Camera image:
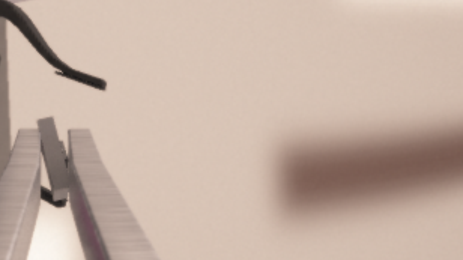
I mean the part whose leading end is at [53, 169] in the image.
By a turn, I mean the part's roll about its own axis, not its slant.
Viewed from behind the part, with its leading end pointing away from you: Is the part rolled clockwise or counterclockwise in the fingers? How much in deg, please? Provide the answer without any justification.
counterclockwise, 13.3°

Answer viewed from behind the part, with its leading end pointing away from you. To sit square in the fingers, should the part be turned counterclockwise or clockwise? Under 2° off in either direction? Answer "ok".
clockwise

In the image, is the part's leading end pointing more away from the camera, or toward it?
away
